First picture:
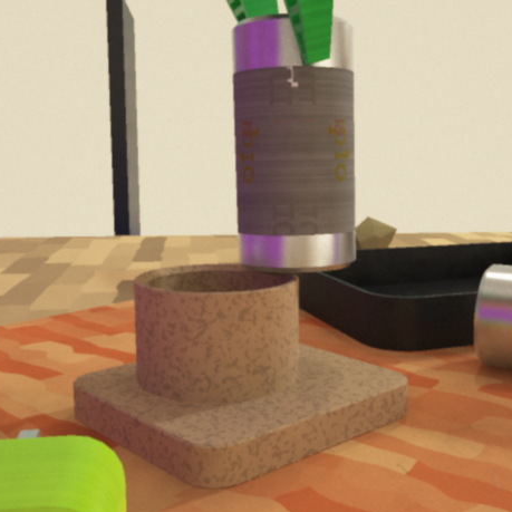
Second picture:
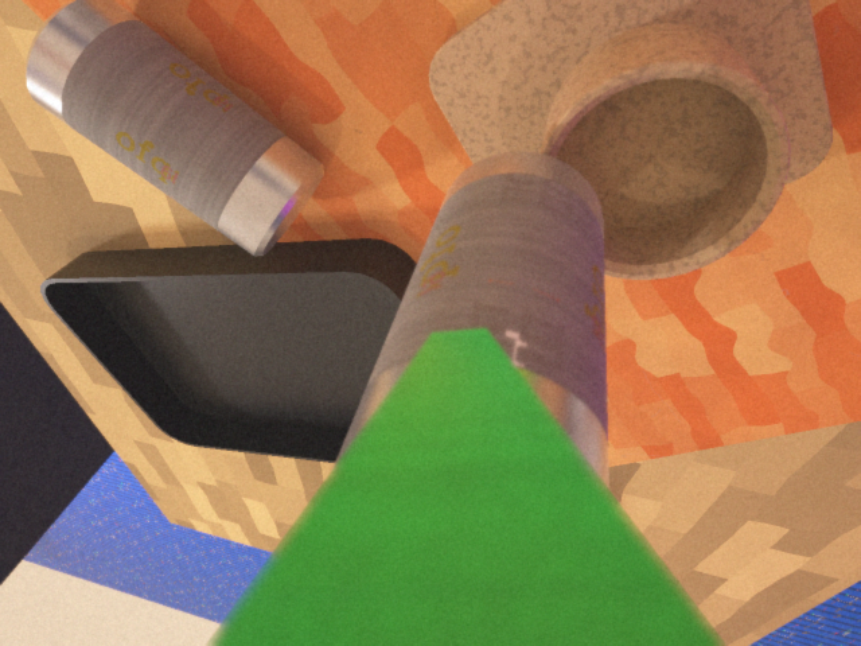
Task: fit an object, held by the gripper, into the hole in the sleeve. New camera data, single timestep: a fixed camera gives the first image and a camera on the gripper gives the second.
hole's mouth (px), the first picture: [217, 276]
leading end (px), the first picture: [297, 265]
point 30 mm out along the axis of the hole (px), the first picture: [216, 188]
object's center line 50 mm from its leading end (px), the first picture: [294, 125]
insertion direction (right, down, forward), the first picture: [-0.01, 0.99, 0.17]
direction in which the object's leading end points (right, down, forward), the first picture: [0.02, 0.99, 0.13]
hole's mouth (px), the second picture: [651, 187]
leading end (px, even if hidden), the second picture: [519, 223]
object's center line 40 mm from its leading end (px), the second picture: [499, 327]
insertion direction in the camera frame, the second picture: [0.25, -0.66, 0.71]
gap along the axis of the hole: 1.1 mm
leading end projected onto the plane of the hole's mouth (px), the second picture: [520, 221]
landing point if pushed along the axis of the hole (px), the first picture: [297, 268]
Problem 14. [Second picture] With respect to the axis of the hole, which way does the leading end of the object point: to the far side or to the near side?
near side
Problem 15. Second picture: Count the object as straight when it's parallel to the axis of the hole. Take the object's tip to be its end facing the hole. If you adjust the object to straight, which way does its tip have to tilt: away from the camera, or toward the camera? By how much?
Away from the camera, 3 degrees
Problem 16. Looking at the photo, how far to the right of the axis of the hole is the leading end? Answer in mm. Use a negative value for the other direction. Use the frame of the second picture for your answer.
-31.6
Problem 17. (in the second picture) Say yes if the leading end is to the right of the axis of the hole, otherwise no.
no
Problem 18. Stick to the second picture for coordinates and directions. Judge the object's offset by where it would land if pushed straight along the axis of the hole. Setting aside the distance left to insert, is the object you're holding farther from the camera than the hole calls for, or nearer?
Farther
